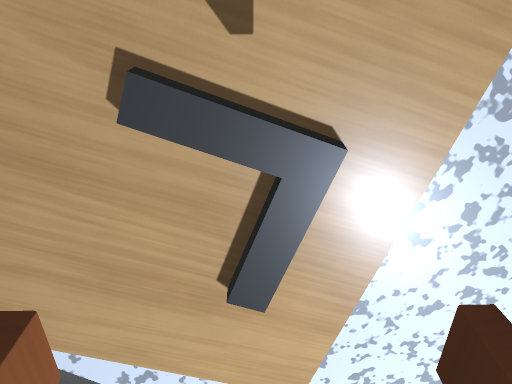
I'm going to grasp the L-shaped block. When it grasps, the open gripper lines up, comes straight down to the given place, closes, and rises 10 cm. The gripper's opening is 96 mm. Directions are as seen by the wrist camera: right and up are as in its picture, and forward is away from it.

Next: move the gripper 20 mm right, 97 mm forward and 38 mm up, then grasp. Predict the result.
It's held firmly, and lifts cleanly.

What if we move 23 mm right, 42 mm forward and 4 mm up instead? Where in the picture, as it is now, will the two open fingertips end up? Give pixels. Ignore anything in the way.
(180, 284) and (448, 281)
